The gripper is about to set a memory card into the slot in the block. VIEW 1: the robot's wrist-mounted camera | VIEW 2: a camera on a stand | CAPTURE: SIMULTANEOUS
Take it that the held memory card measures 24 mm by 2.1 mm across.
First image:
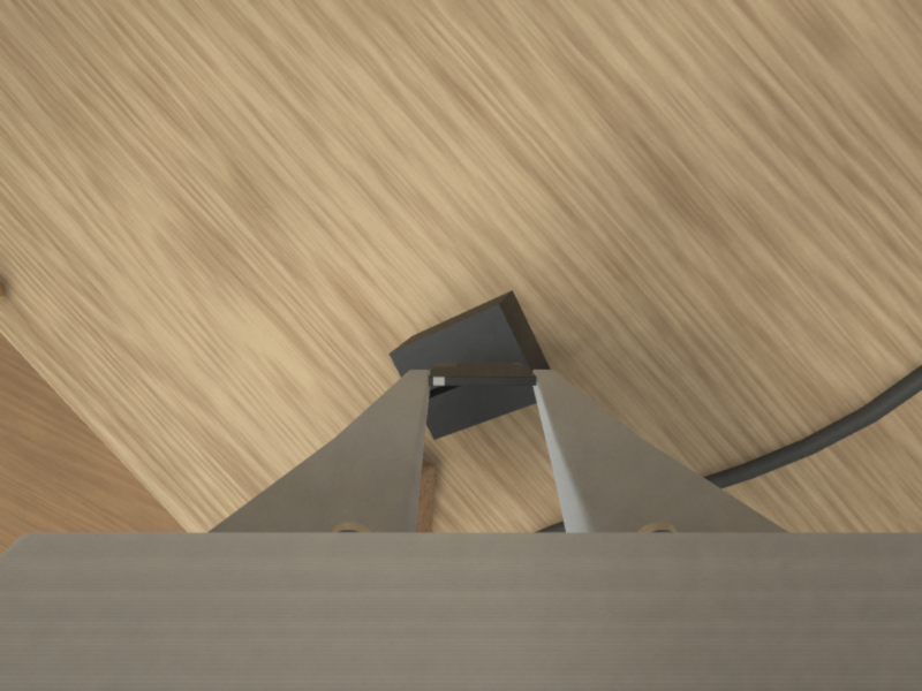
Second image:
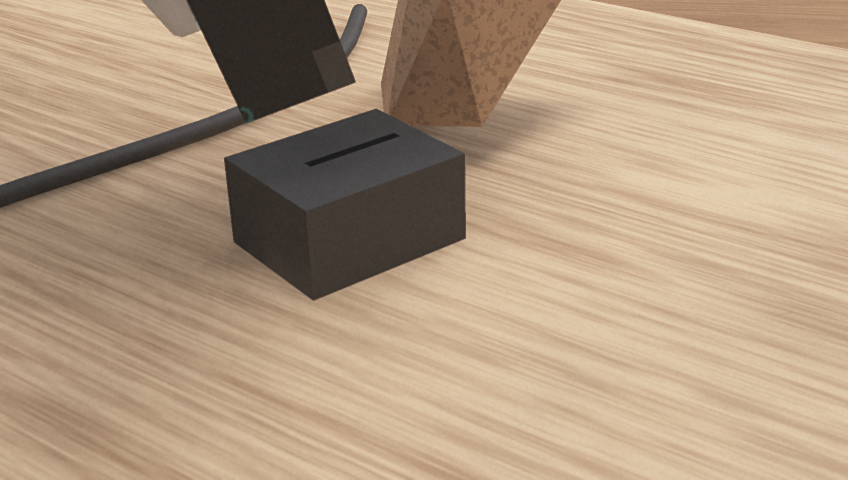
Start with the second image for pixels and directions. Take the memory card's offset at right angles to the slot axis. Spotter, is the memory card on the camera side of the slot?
Yes

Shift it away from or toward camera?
Away
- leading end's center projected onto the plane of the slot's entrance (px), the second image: (306, 180)
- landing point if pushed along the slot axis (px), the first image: (493, 347)

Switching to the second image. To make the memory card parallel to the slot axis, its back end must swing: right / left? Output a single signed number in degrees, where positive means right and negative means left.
15

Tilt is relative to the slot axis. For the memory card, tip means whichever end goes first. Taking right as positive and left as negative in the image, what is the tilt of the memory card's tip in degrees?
15°
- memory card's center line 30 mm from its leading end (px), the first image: (482, 380)
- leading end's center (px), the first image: (478, 366)
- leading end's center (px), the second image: (300, 100)

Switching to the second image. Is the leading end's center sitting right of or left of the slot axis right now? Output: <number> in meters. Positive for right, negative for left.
-0.0105

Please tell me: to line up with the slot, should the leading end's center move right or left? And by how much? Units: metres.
right, 0.0105 m
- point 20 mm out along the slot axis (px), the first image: (437, 407)
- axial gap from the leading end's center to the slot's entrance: 0.0183 m
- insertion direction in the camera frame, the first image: [0.28, -0.30, 0.91]
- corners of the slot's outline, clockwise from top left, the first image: (424, 392), (488, 366), (492, 373), (427, 399)
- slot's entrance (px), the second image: (353, 149)
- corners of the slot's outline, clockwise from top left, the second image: (303, 163), (394, 132), (400, 136), (310, 166)

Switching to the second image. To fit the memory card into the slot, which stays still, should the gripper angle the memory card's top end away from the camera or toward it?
Angle the top end 16 degrees away from the camera.

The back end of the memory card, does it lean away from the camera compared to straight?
No
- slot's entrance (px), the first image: (457, 383)
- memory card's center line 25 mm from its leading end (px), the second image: (258, 3)
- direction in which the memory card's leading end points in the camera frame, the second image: [0.25, 0.66, 0.70]

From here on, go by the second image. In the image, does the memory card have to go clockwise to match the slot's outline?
No.

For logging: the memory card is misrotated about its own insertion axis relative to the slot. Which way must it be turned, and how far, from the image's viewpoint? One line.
counterclockwise 26 degrees
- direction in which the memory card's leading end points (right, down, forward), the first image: [0.00, -0.06, 1.00]

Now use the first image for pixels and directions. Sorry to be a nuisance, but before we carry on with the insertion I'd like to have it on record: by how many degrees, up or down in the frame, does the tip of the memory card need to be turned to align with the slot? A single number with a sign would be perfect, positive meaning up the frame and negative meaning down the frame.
+14°

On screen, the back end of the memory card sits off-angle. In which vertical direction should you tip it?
Down
